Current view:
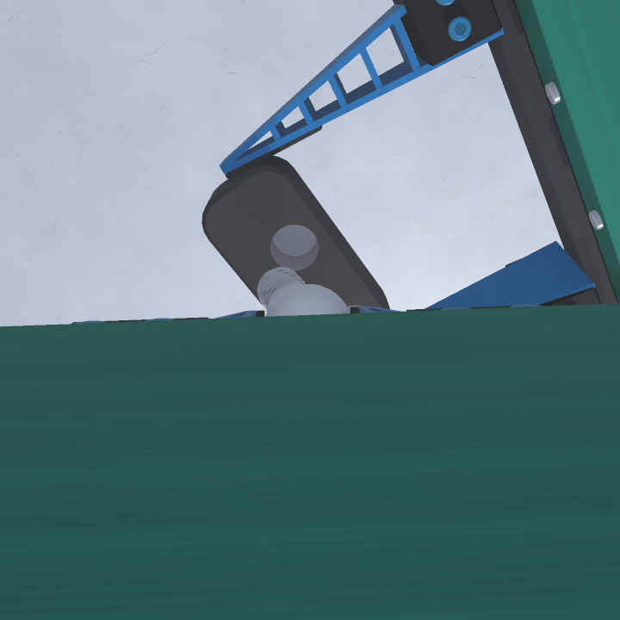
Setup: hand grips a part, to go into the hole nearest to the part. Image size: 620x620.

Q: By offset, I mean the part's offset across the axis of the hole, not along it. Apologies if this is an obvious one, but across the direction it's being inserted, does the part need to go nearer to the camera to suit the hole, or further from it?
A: nearer

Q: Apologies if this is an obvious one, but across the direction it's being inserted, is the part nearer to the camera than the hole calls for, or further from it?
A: further

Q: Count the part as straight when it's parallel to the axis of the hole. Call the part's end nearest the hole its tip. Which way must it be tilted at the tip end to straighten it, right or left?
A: right

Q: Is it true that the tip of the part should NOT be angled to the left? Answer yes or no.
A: yes
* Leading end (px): x=278, y=287
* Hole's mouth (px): x=294, y=247
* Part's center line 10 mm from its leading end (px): x=289, y=302
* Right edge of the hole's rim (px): x=318, y=249
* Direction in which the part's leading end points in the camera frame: [-0.31, -0.39, 0.87]
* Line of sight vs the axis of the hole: 18°
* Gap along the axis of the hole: 13.0 mm
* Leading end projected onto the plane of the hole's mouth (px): x=280, y=270
